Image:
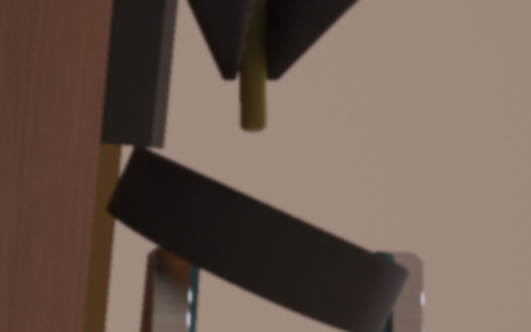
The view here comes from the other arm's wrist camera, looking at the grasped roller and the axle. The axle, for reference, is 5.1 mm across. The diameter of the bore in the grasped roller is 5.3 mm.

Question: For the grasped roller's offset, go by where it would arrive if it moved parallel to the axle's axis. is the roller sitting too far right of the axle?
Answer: yes
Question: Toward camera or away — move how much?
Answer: 2 mm away from the camera.
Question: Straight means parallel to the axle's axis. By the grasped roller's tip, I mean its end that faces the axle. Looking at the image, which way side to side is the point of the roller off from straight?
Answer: Right
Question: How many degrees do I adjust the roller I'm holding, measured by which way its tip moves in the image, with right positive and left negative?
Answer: -25.9°
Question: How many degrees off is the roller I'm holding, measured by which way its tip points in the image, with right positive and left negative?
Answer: 25.9°
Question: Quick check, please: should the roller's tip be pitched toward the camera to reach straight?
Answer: No
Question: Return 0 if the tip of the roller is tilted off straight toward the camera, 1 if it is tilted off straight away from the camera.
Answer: 0
